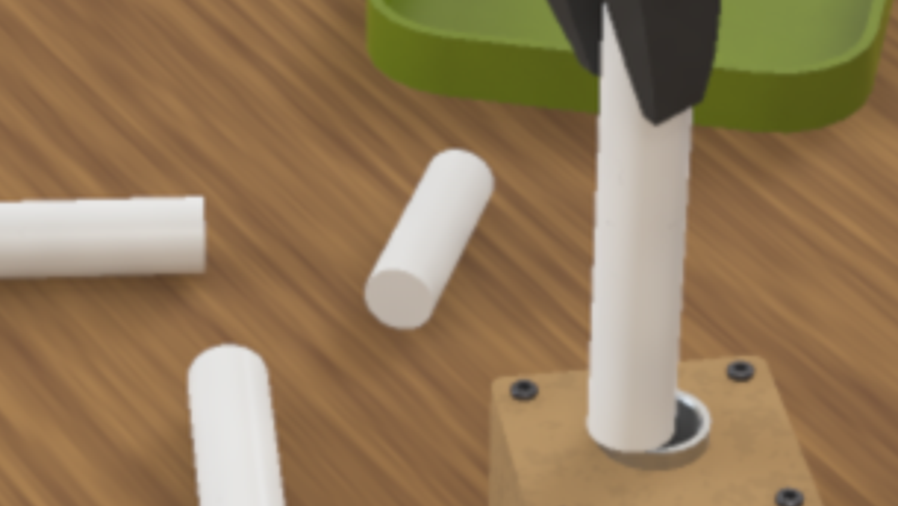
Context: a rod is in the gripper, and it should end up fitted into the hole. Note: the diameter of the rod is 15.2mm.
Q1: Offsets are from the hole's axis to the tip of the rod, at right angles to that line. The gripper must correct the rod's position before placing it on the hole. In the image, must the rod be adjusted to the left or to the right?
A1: To the right
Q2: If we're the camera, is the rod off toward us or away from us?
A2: toward us
